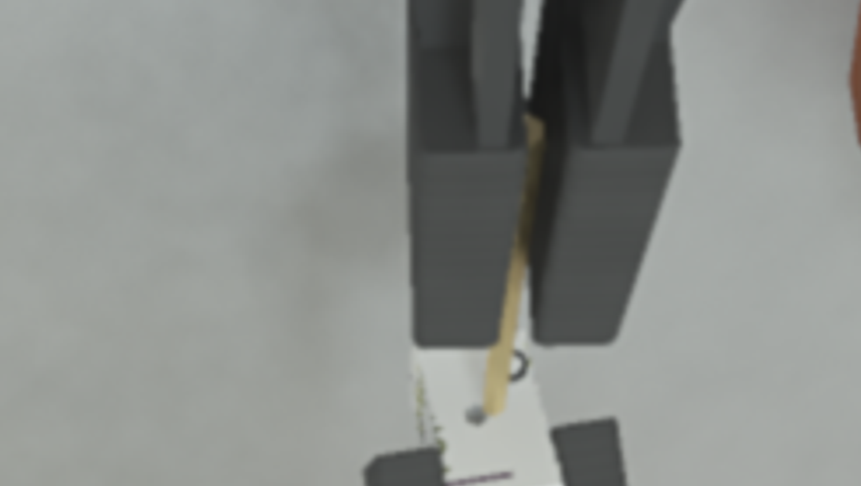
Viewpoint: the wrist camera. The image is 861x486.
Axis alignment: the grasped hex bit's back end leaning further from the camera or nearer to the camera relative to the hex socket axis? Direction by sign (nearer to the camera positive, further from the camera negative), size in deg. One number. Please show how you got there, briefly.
Leading end at (493,406)
50 mm back along its center line: (521,183)
If it were straight, that would be at (534,122)
The difference has a component of 58.8 px nearer to the camera
At about 8.52 px/mm, that's 58.8 / 8.52 = 6.9 mm
Its back end leans asin(6.9 / 50) = 8° that way, so its leading end points further from the camera
Answer: 8
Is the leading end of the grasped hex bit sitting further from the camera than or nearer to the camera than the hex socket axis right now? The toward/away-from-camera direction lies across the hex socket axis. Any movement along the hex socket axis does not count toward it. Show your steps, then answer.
Leading end at (493,406), hex socket at (476,415)
Gap along the axis ≈ 0.7 mm
Pushed straight in, it lands at (493,409)
Its miss has a component of 7.9 px further from the camera
Scale that way ≈ 6.61 px/mm
Offset = 7.9 / 6.61 = 1.2 mm
Answer: Further
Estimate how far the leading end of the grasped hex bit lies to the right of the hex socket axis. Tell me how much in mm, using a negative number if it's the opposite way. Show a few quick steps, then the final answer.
Leading end at (493,406), hex socket at (476,415)
Gap along the axis ≈ 0.7 mm
Pushed straight in, it lands at (493,409)
Its miss has a component of 15.7 px to the right
Scale that way ≈ 7.64 px/mm
Offset = 15.7 / 7.64 = 2.1 mm
Answer: 2.1
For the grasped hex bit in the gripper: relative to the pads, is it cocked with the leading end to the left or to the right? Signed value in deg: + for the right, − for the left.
1
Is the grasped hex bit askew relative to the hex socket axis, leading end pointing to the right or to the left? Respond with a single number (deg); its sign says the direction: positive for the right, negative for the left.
0
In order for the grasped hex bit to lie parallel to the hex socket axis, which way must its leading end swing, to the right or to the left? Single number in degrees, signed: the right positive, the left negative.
0
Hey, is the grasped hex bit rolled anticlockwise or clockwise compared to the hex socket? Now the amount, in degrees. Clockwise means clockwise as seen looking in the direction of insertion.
Hard to tell from this view: probably between 22° clockwise and 17° anticlockwise. I'd look again from closer, or from another side.
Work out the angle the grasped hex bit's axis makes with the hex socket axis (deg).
8°
